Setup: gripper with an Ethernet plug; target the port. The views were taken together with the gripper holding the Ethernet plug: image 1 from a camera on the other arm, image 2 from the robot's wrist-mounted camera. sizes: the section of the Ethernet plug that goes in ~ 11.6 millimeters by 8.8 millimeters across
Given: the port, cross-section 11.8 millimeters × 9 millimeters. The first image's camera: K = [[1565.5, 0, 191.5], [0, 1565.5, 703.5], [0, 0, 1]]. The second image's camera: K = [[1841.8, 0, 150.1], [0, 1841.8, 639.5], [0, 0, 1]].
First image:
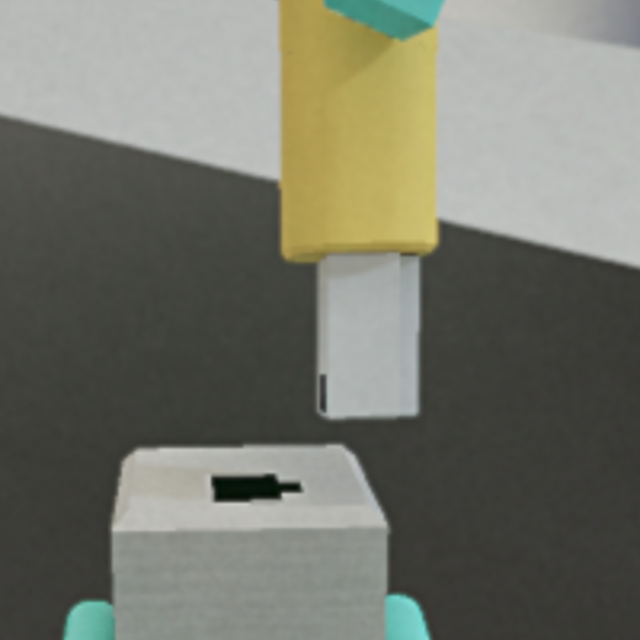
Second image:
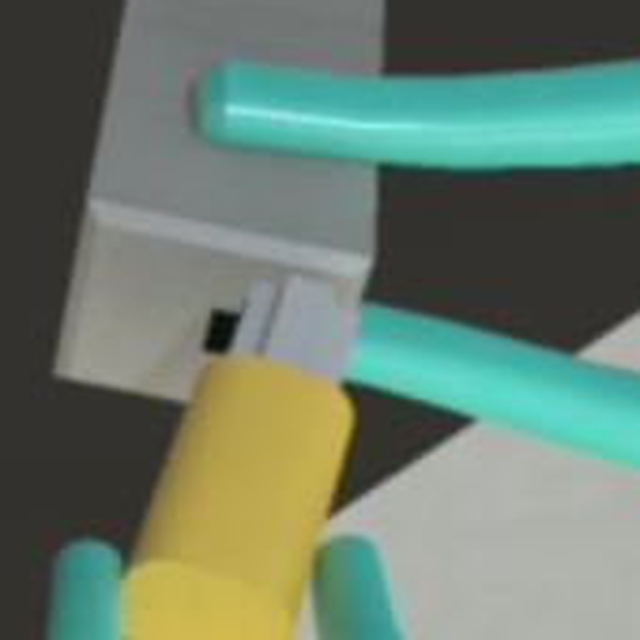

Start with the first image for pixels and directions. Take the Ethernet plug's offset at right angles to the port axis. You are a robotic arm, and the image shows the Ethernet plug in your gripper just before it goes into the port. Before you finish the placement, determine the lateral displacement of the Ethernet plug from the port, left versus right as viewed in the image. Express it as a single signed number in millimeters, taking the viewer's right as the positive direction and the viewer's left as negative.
+11.0 mm
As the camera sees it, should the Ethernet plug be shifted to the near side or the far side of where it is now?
the far side
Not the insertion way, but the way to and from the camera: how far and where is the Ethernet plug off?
2.1 mm too close to the camera
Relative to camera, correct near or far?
Far
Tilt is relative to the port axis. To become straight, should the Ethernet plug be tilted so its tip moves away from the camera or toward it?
It should be tilted so its tip moves away from the camera.
